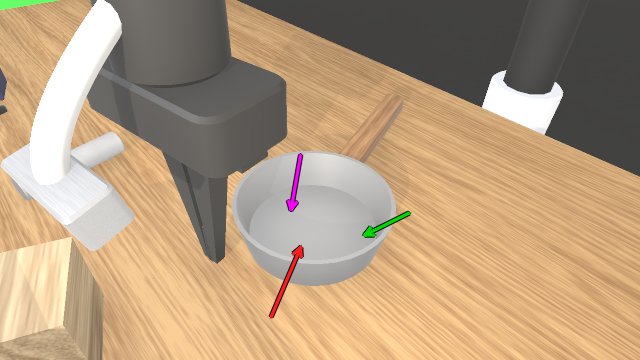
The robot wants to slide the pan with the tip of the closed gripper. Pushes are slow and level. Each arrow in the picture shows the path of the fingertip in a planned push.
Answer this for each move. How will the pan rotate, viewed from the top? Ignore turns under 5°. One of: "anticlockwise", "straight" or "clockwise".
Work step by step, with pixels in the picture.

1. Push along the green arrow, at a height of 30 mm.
Center of mass: [321, 208]
Path: [408, 213] to [364, 234]
Looking along the push, its line passes 55 mm left of the center of mass.
Pushing on the left turns it clockwise.
Answer: clockwise
